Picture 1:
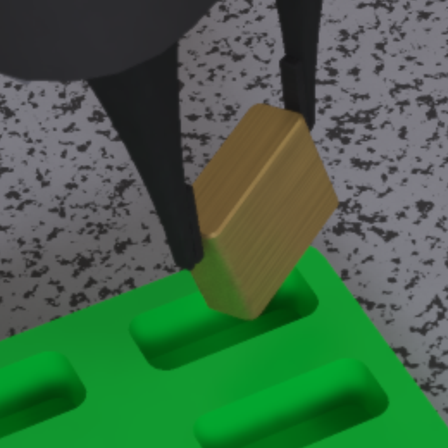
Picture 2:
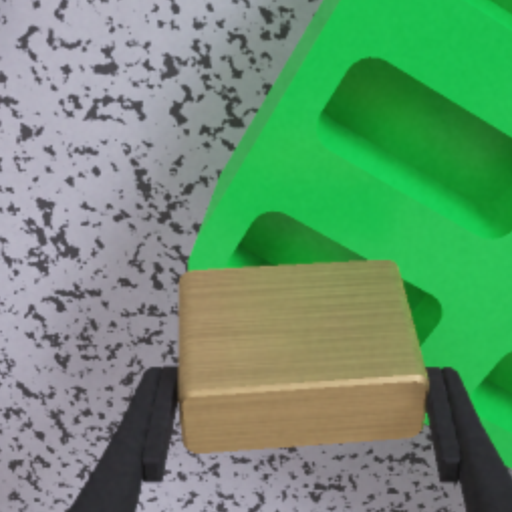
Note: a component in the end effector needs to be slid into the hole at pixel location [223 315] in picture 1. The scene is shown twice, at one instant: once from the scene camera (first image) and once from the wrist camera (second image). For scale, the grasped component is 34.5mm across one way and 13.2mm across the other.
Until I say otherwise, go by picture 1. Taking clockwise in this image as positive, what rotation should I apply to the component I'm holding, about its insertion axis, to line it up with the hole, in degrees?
+30°
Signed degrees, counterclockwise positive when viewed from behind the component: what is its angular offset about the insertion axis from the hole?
+30
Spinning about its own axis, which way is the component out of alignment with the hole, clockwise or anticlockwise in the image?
It's out anticlockwise.
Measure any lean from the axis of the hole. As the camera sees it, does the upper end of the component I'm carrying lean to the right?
No
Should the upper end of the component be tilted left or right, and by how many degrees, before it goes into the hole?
Right, 14 degrees
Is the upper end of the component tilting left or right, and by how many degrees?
Left, 14 degrees
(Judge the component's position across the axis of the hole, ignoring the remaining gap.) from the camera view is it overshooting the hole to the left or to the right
to the right
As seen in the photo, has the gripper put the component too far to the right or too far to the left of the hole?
It has put it too far to the right.
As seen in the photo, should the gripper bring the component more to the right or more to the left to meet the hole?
It should bring it more to the left.
